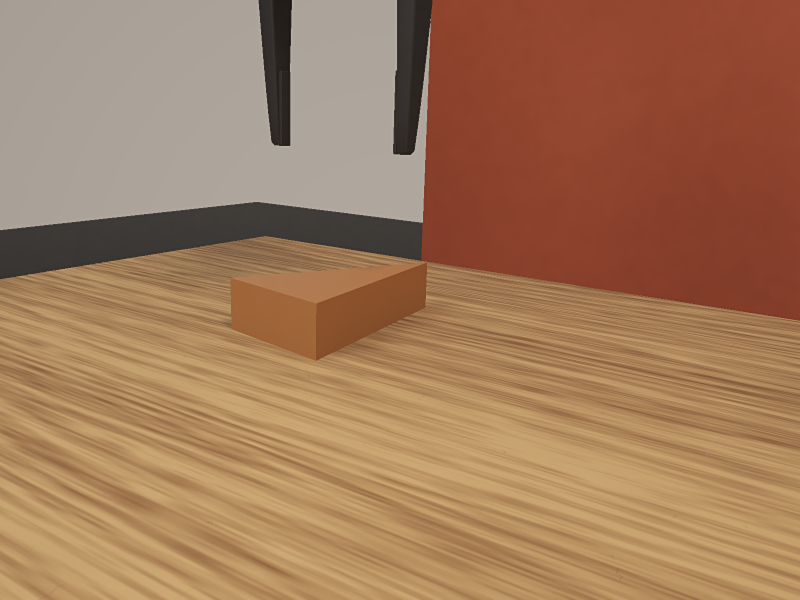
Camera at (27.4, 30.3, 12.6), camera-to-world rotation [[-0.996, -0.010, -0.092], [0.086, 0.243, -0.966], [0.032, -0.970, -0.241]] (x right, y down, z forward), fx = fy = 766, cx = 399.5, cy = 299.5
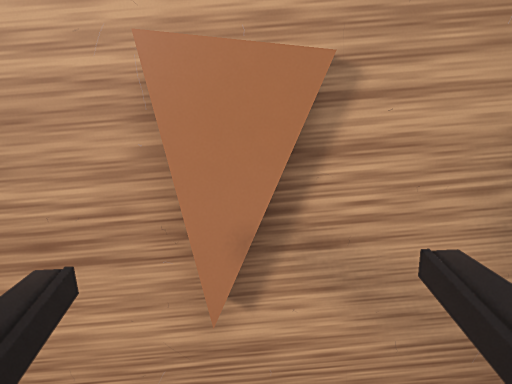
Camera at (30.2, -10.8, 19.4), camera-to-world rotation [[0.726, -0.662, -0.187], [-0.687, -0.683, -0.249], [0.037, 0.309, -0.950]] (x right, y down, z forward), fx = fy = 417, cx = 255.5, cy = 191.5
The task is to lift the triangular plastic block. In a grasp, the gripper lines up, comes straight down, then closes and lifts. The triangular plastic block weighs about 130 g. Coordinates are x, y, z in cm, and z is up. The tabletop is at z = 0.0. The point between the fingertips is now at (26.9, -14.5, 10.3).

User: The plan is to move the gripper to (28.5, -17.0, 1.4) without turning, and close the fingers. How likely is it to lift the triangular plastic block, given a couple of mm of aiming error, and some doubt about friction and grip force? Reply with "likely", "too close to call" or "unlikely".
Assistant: unlikely

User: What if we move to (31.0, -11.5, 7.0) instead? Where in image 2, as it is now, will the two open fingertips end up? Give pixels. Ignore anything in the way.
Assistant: (130, 61) and (424, 50)

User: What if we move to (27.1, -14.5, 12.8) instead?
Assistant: (30, 345) and (478, 320)

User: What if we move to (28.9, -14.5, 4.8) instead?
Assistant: (170, 165) and (400, 155)

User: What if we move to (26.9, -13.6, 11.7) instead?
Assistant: (17, 284) and (418, 264)
